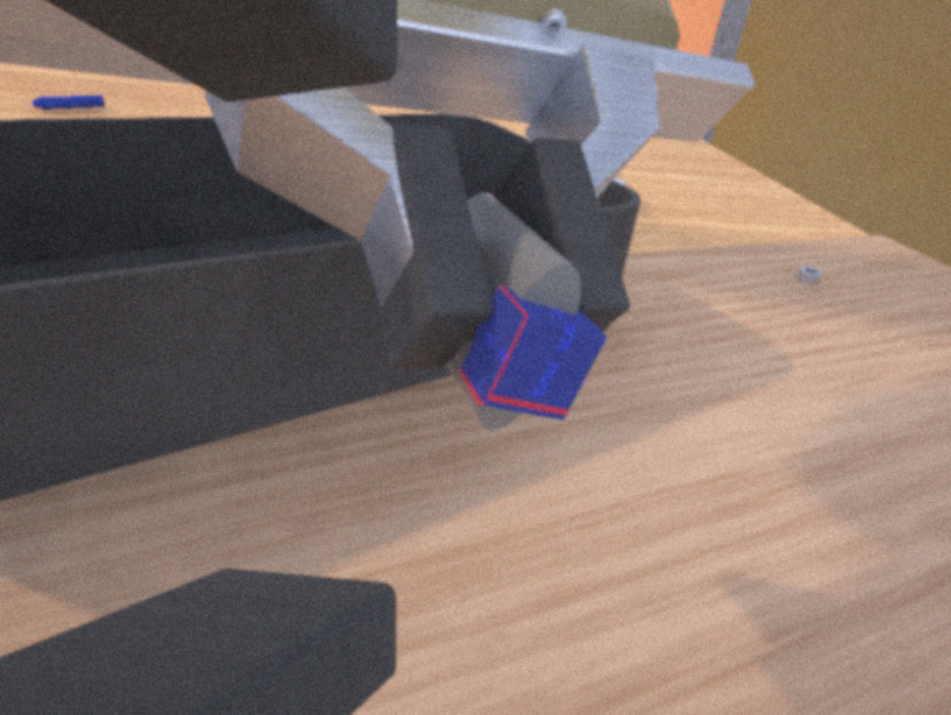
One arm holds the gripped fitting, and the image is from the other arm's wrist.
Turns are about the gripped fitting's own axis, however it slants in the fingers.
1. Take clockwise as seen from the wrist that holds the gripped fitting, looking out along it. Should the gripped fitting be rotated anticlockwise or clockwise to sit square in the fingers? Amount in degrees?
Clockwise, 15.0 deg

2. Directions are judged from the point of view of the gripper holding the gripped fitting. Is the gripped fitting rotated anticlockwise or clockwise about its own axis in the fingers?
Anticlockwise

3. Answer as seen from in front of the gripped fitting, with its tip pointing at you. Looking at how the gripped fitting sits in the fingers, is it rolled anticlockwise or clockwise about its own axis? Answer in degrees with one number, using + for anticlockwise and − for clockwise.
-15.0
